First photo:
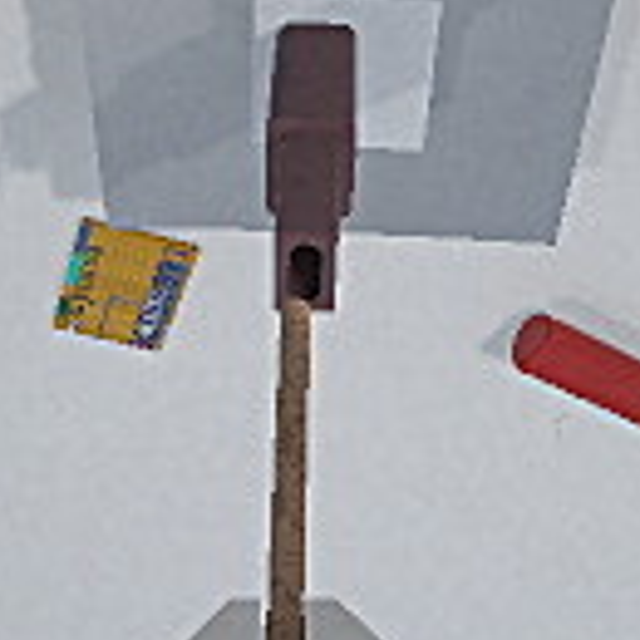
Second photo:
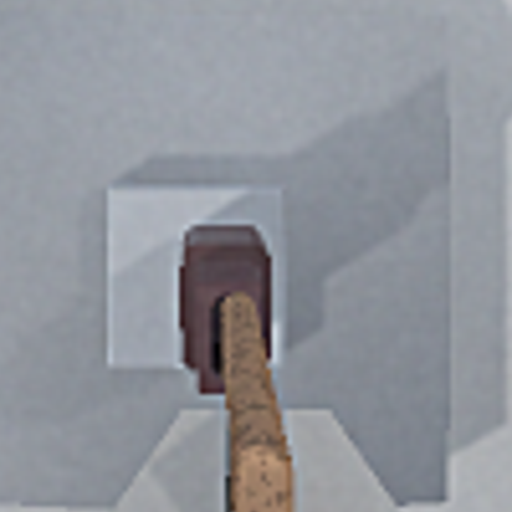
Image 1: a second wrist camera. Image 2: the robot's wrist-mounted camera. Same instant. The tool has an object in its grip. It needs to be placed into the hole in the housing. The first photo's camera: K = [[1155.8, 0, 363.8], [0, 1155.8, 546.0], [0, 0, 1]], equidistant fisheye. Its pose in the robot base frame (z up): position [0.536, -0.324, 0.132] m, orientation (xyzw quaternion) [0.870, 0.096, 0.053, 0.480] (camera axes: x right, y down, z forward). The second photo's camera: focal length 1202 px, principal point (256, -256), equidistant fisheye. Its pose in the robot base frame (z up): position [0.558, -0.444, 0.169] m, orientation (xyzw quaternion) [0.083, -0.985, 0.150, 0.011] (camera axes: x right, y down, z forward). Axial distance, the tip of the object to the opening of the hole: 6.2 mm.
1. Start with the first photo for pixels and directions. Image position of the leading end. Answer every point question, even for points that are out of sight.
(295, 324)

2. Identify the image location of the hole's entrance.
(304, 276)

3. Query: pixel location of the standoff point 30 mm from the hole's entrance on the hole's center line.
(295, 486)

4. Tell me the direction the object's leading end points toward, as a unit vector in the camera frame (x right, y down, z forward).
[-0.01, -0.85, 0.53]

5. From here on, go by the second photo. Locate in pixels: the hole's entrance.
(229, 337)

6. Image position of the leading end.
(239, 333)

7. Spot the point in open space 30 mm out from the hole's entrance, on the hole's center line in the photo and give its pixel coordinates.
(238, 403)

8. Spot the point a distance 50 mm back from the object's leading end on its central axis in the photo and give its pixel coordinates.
(258, 475)

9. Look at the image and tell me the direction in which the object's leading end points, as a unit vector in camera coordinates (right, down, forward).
[-0.04, 0.29, 0.96]

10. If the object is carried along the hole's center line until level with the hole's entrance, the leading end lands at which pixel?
(237, 323)

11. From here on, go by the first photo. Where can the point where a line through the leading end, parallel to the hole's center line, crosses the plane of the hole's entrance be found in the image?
(297, 286)

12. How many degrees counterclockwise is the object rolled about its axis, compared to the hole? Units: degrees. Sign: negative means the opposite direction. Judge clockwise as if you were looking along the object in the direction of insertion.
0.1

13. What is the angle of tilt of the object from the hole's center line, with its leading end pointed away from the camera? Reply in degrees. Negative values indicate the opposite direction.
0.0

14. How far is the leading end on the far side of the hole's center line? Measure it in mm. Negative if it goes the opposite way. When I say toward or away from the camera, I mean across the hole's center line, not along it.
1.7
